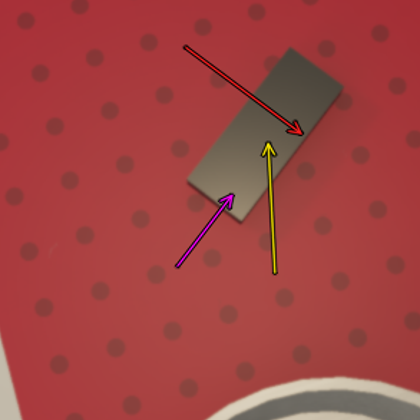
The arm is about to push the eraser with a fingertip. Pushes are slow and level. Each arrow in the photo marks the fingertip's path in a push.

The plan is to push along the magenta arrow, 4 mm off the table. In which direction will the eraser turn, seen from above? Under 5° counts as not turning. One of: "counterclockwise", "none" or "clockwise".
none
